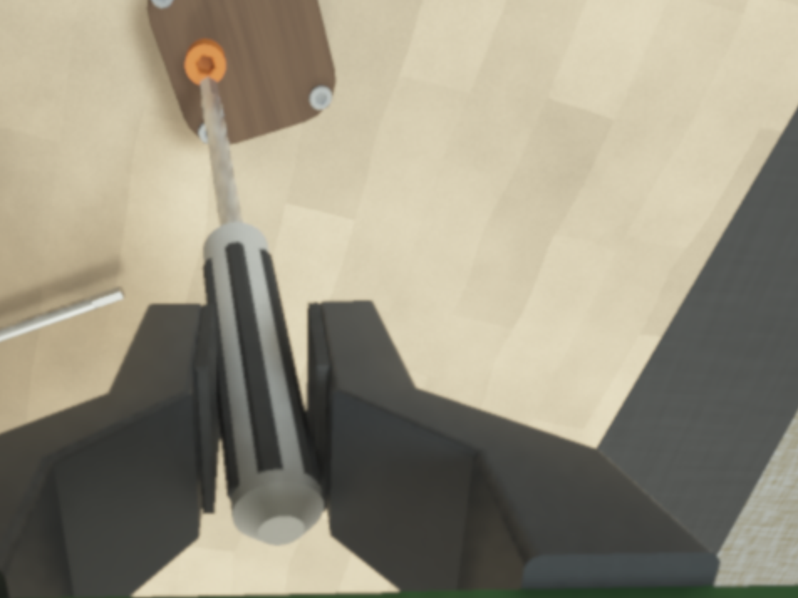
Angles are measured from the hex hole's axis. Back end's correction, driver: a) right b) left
b
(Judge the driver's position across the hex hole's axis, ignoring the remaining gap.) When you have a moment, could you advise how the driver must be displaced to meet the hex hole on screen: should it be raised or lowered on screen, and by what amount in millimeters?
Raised, 3 mm
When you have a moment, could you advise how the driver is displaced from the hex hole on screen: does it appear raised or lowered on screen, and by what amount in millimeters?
Lowered, 3 mm
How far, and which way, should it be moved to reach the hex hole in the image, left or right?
1 mm left
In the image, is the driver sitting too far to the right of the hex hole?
Yes
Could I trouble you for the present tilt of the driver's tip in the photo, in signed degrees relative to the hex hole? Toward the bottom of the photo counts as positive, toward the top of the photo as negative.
-8°
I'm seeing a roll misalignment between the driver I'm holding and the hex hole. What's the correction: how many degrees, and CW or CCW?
16° CCW
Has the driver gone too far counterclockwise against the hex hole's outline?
No
